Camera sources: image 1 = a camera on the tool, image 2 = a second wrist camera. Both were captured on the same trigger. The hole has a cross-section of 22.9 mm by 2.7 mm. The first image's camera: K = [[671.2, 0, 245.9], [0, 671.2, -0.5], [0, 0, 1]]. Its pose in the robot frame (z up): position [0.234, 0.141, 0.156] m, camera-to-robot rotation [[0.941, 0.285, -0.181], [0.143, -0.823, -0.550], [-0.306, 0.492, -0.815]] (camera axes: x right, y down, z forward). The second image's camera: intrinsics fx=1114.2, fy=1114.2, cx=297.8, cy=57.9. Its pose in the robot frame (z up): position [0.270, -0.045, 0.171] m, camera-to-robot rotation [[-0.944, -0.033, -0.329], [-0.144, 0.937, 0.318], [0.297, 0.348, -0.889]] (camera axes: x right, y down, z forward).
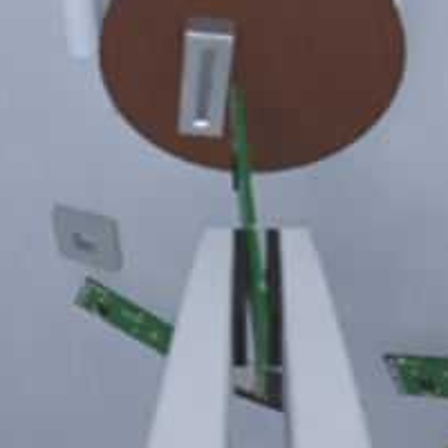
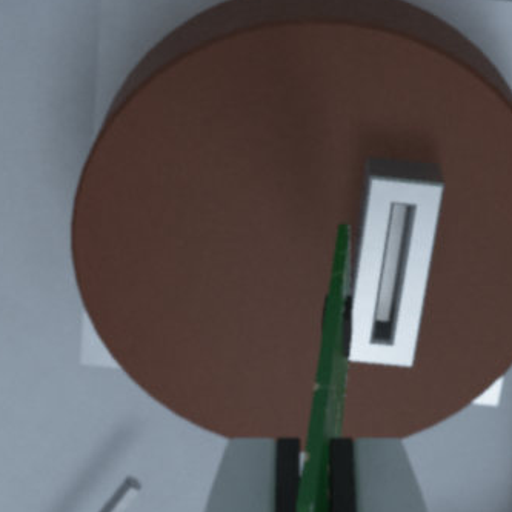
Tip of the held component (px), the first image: [235, 119]
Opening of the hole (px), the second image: [392, 275]
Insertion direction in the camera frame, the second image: [0.01, -0.33, 0.94]
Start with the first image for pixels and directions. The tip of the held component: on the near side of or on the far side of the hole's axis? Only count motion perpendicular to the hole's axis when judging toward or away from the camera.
Far side
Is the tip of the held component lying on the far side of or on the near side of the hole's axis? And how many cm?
Far side, 0.16 cm
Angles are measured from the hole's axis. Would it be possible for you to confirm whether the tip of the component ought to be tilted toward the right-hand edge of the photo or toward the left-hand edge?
It ought to be tilted toward the right-hand edge.
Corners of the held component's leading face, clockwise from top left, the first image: [231, 83], [238, 82], [239, 152], [233, 153]
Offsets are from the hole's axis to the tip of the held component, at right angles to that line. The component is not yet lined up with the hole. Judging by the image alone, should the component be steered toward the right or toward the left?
Toward the left
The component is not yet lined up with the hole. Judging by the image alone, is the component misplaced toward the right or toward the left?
Toward the right
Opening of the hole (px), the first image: [204, 88]
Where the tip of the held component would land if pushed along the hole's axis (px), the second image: [341, 263]
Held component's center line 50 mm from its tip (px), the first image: [259, 330]
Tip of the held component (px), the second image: [343, 293]
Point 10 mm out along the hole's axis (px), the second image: [397, 312]
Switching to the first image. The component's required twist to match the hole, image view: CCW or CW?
CW
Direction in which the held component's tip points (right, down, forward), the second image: [0.10, -0.32, 0.94]
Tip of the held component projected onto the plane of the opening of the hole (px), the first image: [236, 95]
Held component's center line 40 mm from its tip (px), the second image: [320, 487]
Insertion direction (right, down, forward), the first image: [0.00, -0.55, 0.84]
